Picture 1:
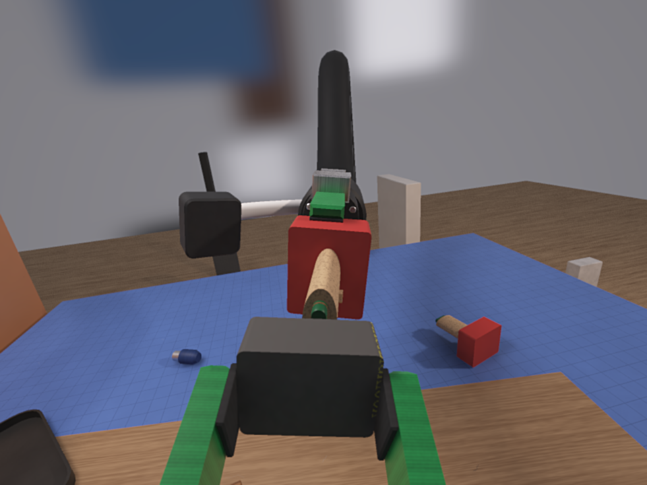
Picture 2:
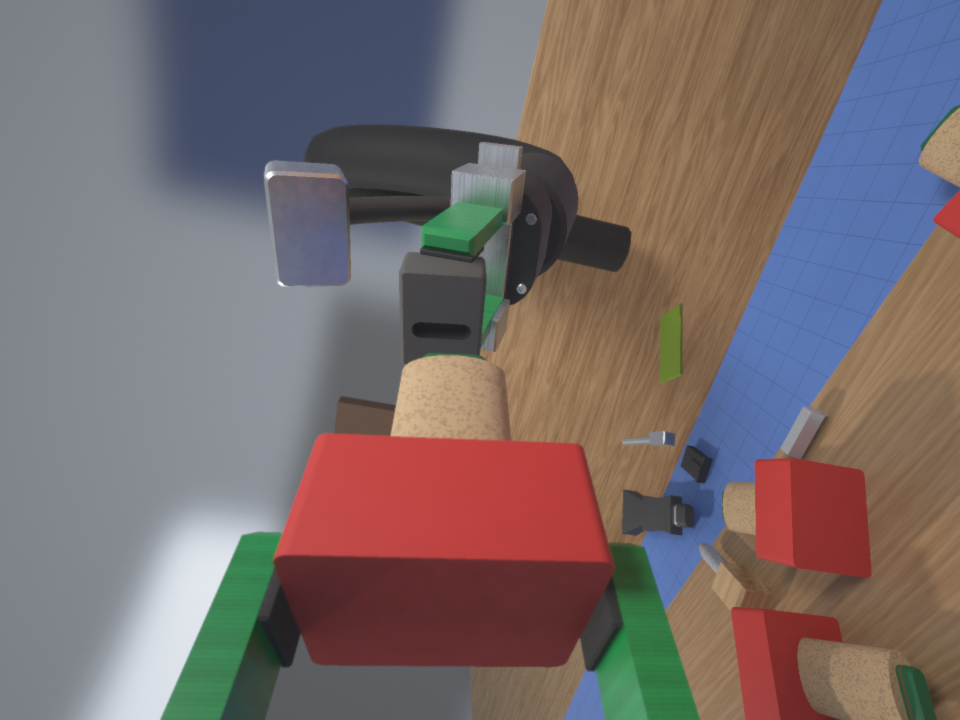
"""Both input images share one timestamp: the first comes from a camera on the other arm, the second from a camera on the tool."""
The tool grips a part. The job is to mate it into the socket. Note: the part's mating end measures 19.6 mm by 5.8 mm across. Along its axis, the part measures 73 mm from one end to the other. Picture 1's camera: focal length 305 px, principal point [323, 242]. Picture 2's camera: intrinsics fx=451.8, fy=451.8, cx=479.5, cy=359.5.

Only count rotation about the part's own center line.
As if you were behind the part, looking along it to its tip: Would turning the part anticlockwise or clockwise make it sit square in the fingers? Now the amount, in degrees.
0.0 degrees
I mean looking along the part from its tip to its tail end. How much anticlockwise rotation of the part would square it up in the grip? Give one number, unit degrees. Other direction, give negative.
0.0
